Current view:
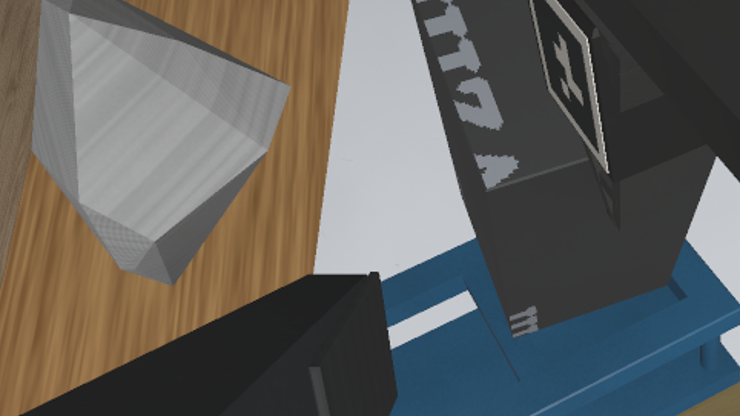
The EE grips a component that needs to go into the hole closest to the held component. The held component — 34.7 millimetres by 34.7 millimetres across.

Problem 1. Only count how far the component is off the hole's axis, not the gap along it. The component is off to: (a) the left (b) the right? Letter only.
a

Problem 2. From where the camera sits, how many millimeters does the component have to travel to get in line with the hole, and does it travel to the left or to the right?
2.5 mm, to the right

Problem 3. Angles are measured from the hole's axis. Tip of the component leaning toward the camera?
No

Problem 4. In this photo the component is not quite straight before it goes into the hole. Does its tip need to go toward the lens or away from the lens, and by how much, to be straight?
Toward the lens, 20°

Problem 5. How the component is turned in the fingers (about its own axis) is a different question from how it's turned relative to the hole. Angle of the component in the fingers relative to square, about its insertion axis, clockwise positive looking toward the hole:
+5°

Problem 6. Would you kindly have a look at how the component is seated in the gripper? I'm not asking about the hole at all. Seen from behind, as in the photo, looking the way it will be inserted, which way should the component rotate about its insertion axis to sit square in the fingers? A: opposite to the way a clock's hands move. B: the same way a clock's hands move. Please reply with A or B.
A

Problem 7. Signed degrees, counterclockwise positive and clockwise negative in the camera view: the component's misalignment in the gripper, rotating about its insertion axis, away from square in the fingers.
-5°

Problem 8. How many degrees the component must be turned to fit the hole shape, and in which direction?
7° counterclockwise

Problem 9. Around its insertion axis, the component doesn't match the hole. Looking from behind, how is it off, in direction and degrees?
Clockwise by 7°

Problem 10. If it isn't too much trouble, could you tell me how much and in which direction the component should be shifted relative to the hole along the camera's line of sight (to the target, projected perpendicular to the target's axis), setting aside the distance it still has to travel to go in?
1.8 mm away from the camera

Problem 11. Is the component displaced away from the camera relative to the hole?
No

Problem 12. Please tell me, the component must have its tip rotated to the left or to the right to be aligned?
To the right.
